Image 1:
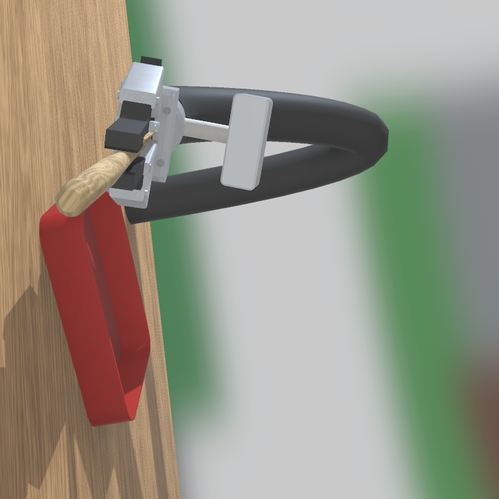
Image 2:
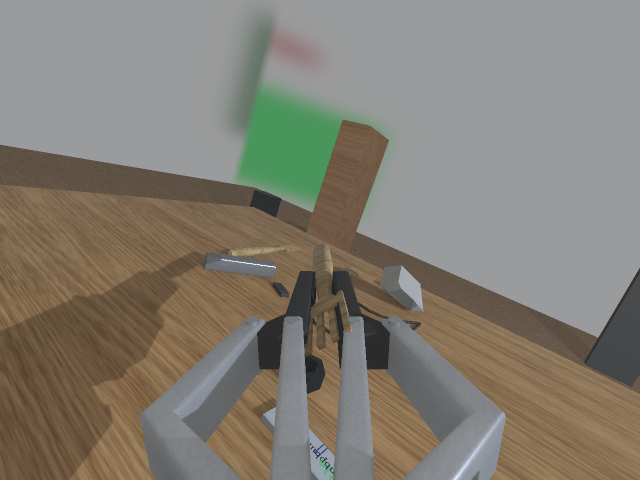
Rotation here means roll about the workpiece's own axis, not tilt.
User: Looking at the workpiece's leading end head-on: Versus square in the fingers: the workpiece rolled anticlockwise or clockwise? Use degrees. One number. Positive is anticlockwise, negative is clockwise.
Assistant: -28
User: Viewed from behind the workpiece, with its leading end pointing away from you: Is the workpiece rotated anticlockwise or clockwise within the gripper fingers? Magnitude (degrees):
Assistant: anticlockwise, 28°
